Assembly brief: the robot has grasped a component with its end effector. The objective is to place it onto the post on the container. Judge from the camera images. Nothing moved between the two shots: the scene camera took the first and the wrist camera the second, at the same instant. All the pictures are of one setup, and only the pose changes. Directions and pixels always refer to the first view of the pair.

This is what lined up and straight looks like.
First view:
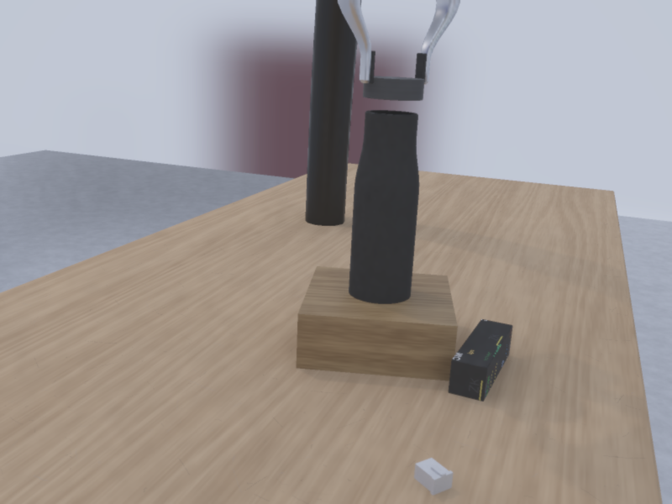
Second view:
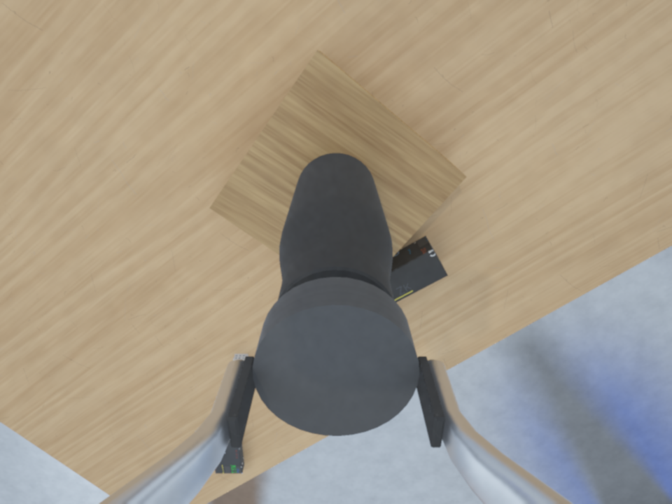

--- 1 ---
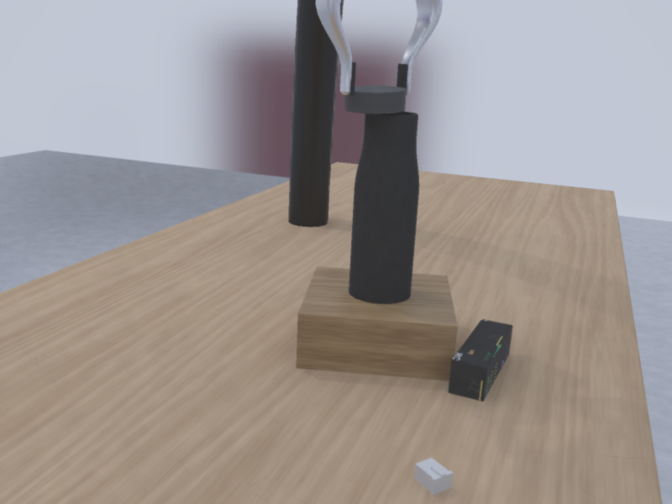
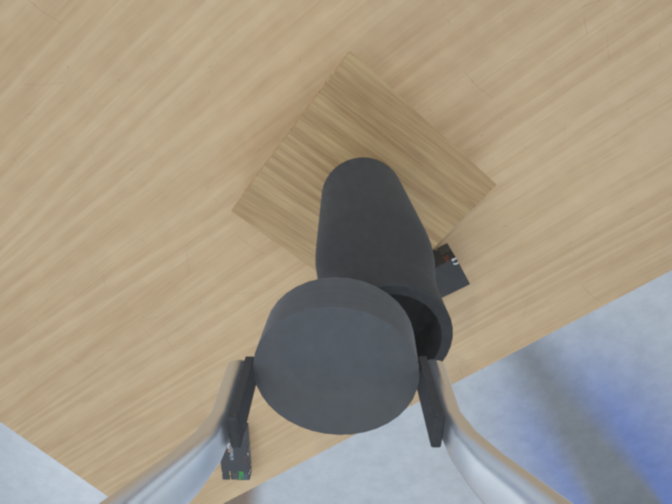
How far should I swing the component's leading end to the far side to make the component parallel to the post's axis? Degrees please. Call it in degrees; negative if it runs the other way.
-4

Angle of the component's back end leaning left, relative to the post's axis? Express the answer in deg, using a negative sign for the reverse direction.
+2

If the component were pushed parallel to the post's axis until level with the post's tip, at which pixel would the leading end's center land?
[374, 112]

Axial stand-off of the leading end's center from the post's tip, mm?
2.0 mm

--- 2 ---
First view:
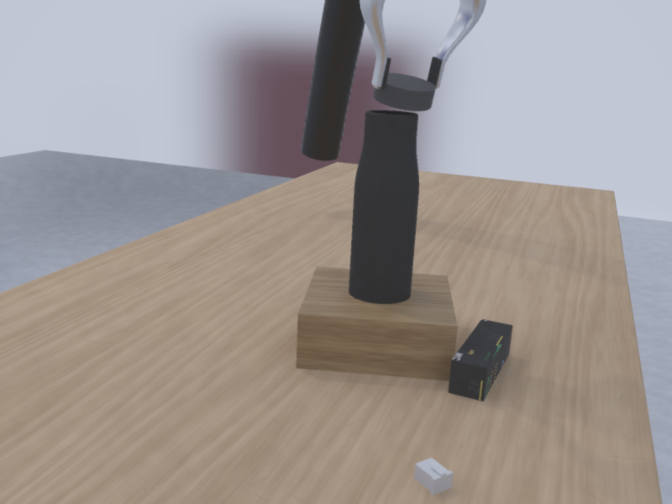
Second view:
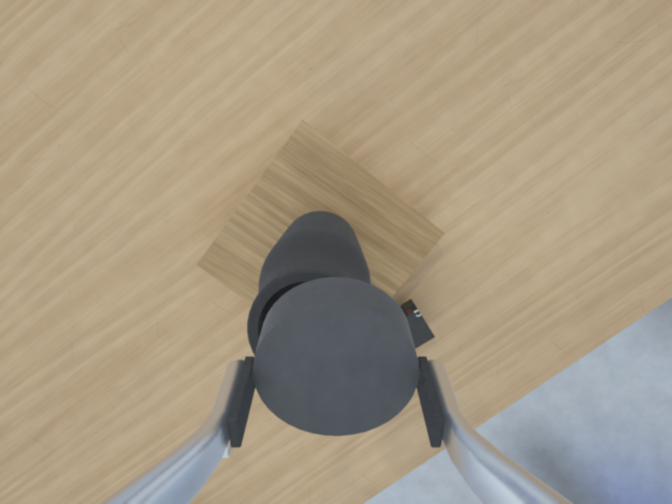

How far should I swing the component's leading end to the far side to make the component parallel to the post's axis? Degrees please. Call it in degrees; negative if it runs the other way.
-12

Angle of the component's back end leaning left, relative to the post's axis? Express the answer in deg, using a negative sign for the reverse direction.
-8

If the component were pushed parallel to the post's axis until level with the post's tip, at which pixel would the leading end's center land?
[401, 112]

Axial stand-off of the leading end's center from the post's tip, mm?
7.6 mm

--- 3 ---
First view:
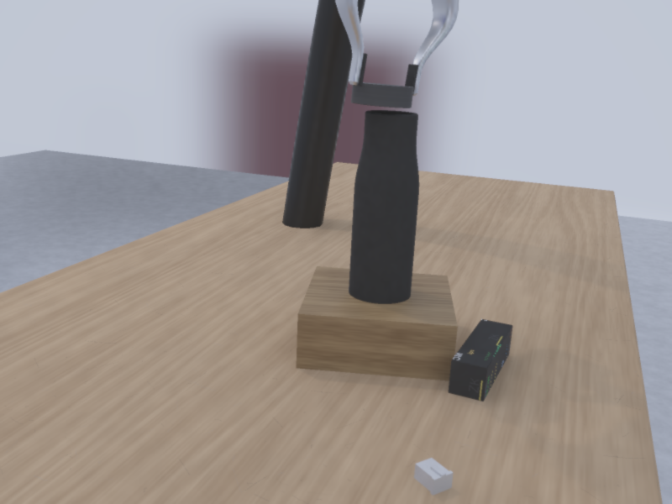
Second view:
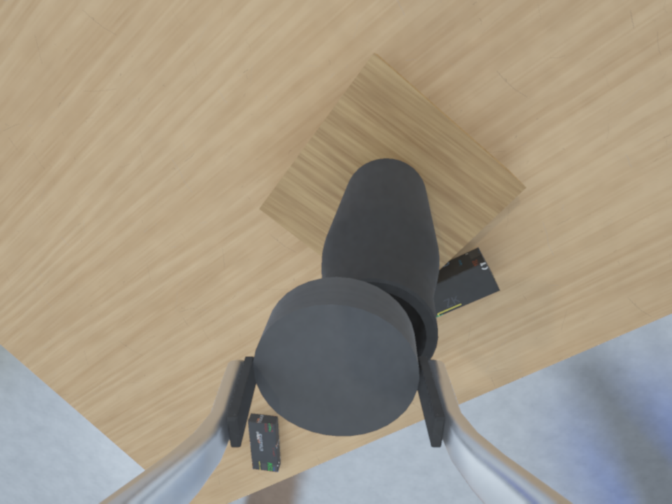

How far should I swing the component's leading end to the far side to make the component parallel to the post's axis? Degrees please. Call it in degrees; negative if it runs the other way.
+2

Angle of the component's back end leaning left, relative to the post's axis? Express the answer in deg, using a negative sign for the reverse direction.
-2

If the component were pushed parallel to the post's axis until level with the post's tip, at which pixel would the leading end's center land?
[380, 112]

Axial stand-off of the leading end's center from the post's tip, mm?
4.9 mm

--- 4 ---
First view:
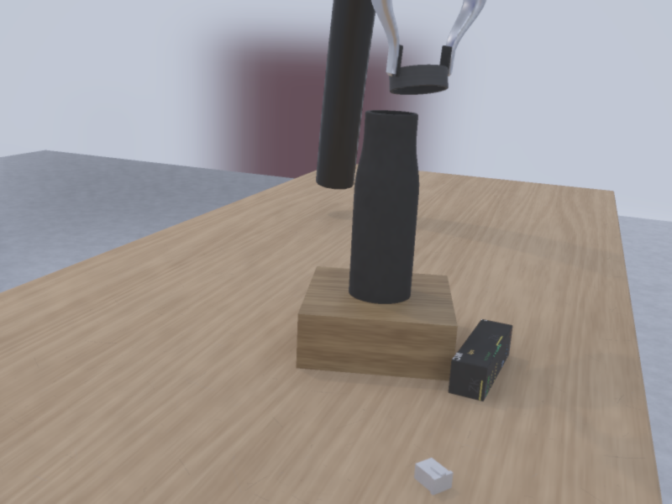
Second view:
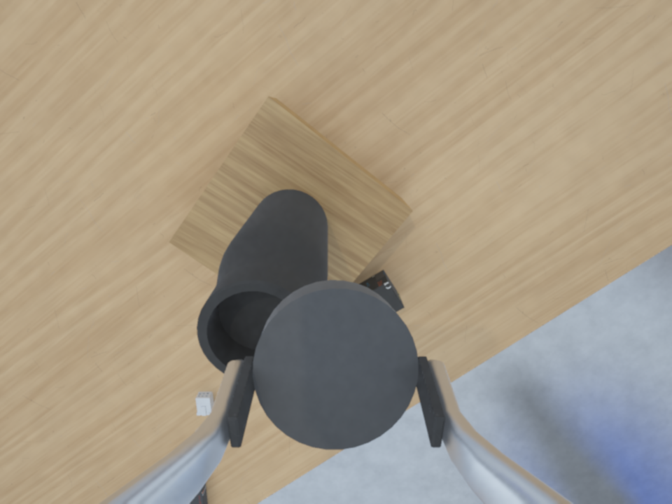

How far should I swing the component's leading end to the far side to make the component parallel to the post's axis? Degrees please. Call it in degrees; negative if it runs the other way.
+12

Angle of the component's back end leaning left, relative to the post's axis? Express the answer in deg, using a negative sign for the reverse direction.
+6

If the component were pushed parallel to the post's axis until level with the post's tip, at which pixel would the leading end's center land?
[417, 111]

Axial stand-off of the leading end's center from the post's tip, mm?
14.9 mm

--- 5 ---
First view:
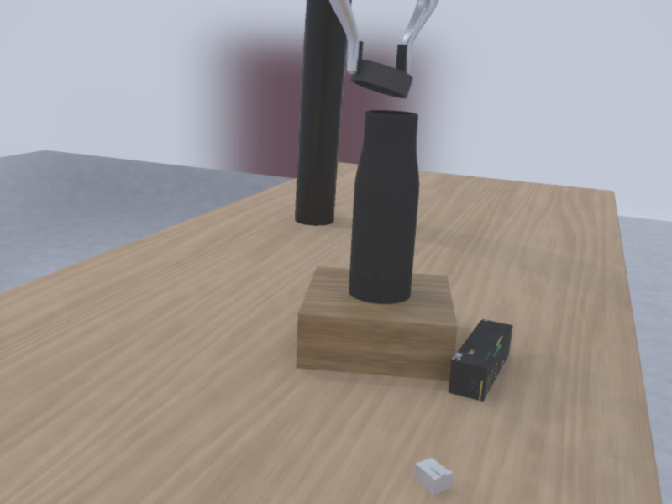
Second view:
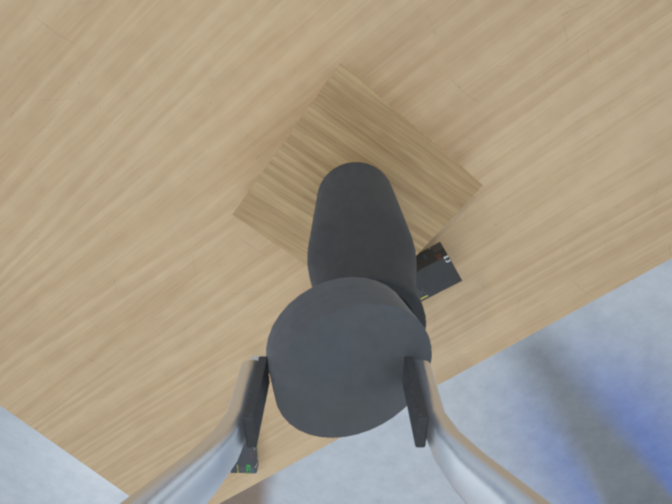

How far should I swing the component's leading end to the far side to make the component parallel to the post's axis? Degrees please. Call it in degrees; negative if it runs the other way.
+10

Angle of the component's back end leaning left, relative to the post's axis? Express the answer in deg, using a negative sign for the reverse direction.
-14

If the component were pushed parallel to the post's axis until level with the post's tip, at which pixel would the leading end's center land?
[376, 111]

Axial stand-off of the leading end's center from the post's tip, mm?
15.2 mm
